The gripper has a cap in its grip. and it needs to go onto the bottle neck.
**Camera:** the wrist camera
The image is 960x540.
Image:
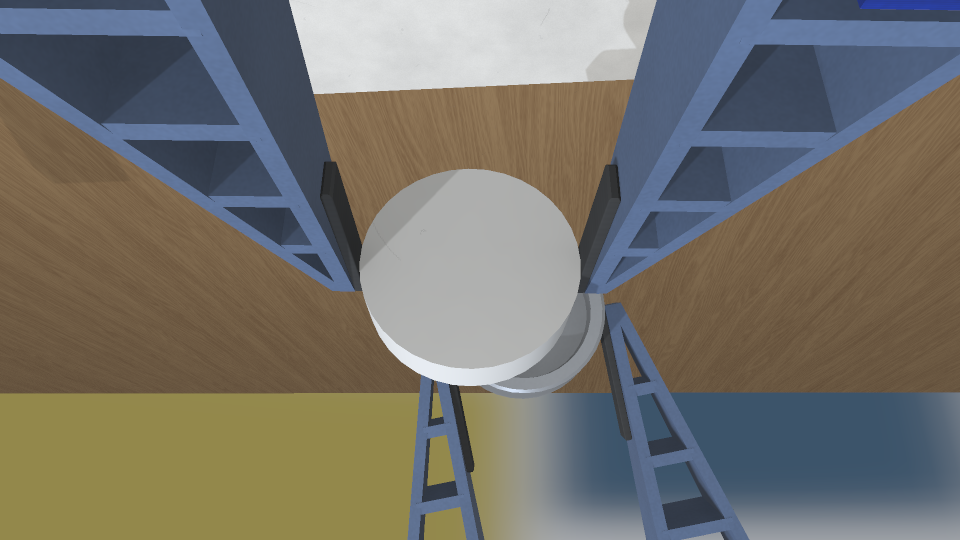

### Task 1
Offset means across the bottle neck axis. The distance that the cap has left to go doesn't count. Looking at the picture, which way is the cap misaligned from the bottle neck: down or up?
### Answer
Up
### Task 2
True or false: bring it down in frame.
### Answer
True
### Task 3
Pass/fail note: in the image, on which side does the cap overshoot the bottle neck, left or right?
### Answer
Left
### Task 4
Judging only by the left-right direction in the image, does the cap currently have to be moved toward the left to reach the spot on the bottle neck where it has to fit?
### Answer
No
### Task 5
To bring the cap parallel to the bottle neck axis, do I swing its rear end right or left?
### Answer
left
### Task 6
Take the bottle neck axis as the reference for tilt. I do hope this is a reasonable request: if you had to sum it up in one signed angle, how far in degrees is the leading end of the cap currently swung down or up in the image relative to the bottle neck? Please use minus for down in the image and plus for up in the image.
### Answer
-16°
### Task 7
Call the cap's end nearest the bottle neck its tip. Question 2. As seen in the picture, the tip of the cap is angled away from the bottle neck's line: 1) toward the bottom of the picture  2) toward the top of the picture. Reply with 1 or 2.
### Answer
1
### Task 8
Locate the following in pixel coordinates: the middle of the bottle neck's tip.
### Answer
(523, 310)
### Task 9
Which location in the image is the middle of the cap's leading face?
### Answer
(470, 286)
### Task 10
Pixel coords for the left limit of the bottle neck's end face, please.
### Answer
(445, 310)
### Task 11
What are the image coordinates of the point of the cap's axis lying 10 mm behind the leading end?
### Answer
(470, 268)
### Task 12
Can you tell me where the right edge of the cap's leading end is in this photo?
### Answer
(571, 288)
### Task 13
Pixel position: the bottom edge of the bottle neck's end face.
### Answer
(524, 389)
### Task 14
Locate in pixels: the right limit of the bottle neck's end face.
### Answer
(602, 310)
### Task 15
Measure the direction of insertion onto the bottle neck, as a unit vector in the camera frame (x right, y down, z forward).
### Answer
[0.04, 0.16, 0.99]
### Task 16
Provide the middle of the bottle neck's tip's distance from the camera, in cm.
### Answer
17.3 cm
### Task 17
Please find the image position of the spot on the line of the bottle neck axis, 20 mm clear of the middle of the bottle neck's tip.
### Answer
(525, 301)
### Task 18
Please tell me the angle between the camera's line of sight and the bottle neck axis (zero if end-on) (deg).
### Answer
6
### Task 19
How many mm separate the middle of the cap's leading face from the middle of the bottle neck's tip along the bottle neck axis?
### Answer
Unclear when looking along the axis: roughly 3 to 22 mm. A side view would settle it.
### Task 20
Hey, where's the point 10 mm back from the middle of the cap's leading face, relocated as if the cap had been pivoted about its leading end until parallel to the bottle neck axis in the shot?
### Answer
(467, 280)
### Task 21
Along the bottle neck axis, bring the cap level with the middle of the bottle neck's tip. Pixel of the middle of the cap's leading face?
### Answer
(474, 296)
